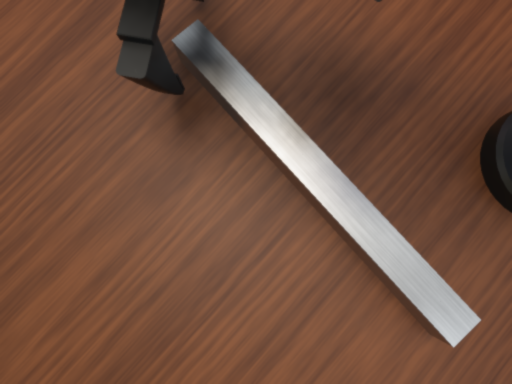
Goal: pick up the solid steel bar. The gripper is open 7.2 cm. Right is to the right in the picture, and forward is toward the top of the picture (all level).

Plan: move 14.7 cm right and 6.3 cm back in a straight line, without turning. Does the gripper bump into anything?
Yes
